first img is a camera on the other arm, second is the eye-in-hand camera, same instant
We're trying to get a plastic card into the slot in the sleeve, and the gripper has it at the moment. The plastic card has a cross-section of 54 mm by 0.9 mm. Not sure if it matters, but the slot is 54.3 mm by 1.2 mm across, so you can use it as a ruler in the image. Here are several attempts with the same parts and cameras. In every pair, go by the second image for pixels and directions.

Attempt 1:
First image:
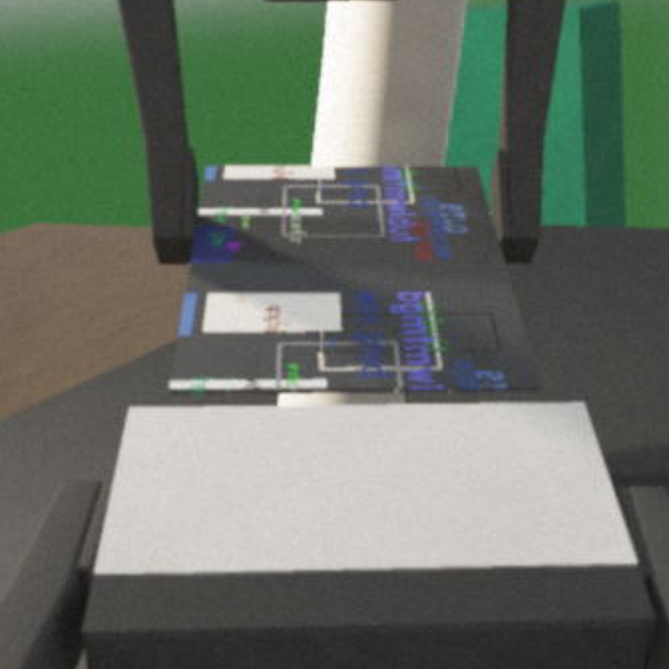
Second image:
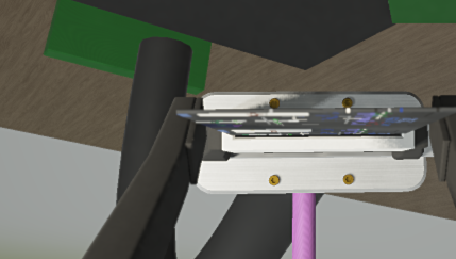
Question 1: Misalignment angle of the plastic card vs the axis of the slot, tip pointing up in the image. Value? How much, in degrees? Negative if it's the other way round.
0.0
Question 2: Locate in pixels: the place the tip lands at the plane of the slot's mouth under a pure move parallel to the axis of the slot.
x=318, y=135

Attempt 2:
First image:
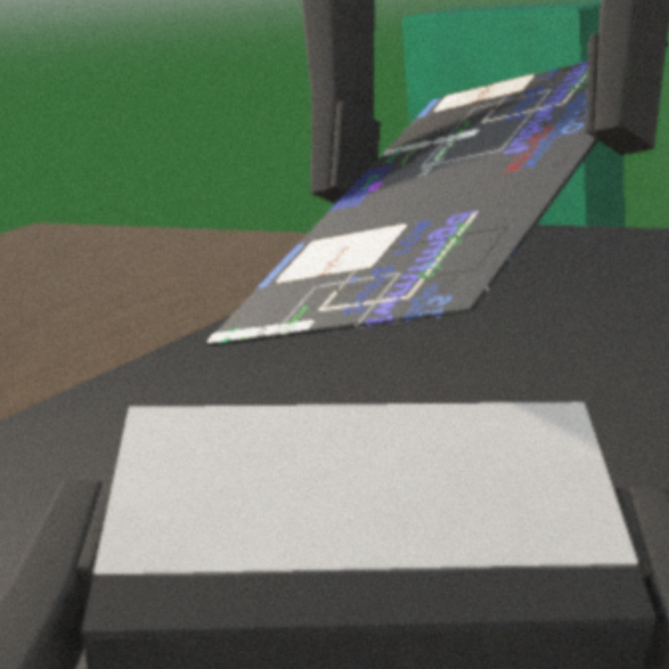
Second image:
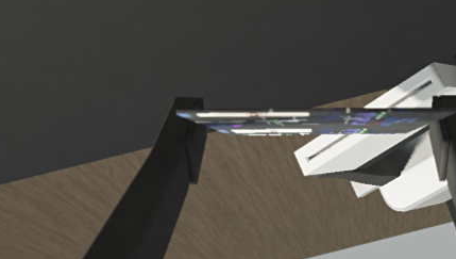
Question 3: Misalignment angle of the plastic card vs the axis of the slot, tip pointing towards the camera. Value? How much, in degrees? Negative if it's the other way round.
-32.5
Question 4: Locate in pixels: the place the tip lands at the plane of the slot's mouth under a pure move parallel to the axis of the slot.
x=359, y=132

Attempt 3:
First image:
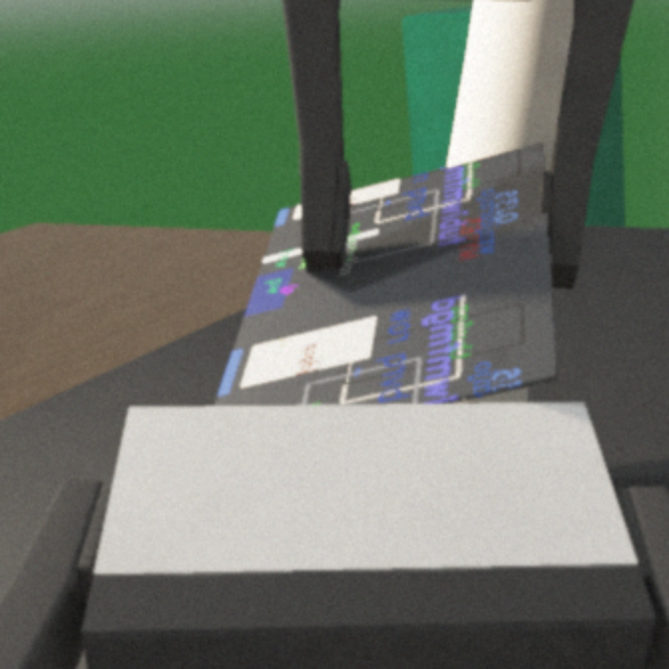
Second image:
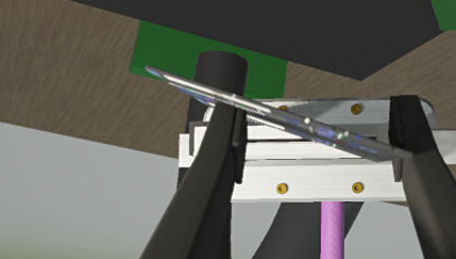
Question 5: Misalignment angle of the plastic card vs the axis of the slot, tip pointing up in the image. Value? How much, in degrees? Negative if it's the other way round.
+1.1
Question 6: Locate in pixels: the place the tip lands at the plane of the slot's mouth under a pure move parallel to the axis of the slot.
x=296, y=134

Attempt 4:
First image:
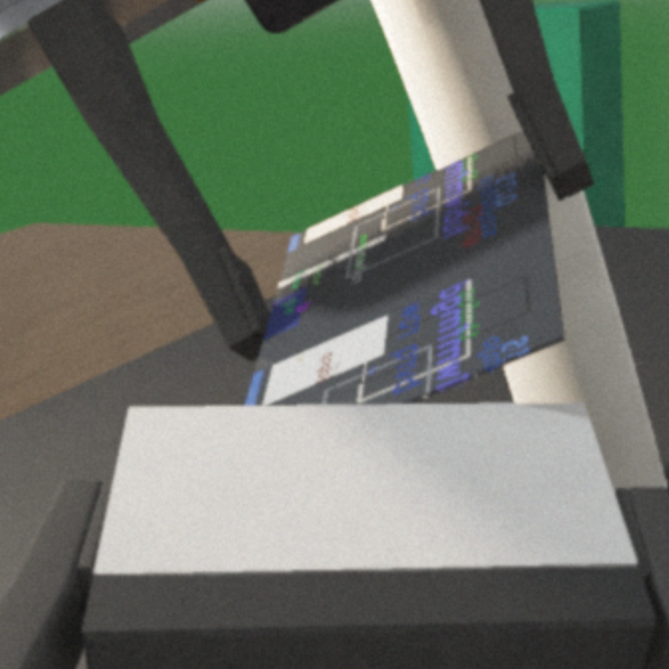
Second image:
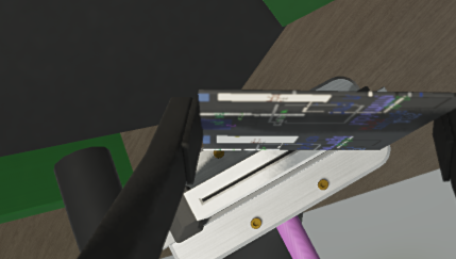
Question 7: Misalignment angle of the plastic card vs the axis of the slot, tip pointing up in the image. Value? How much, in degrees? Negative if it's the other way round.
-3.4
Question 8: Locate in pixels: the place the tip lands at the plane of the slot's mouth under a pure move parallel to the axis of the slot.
x=293, y=150
